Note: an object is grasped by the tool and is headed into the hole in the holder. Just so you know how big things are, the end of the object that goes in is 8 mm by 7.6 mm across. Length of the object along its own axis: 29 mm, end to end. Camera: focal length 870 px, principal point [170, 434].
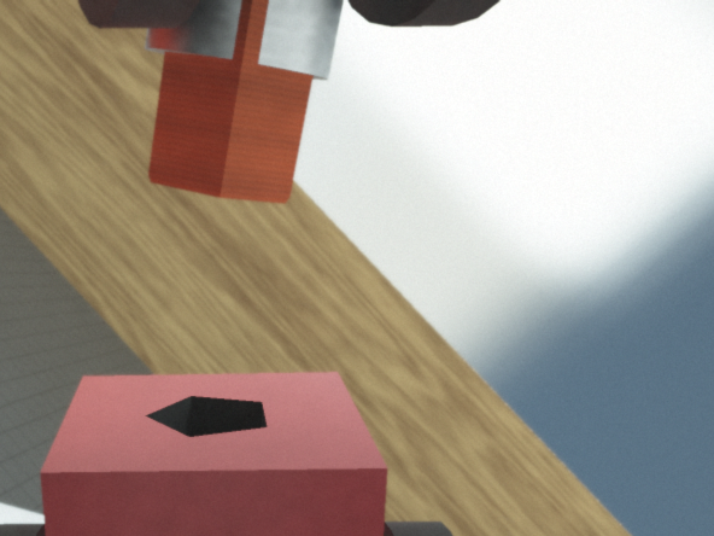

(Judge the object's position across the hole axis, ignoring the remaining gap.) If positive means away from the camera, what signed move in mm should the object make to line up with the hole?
+6.0 mm

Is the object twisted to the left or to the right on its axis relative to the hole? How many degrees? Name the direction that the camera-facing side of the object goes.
Right, 19°

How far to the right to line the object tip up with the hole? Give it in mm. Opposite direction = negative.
-0.6

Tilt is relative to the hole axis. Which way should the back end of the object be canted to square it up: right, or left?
It should be canted left.

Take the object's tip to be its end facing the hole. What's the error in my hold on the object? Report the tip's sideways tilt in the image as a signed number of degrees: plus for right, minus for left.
-10°
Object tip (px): [217, 191]
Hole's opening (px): [210, 414]
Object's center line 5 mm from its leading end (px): [232, 98]
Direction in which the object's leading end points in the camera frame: [-0.15, 0.93, 0.35]
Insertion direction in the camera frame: [0.03, 0.94, 0.35]
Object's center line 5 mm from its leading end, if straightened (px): [216, 97]
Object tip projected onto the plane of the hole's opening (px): [219, 445]
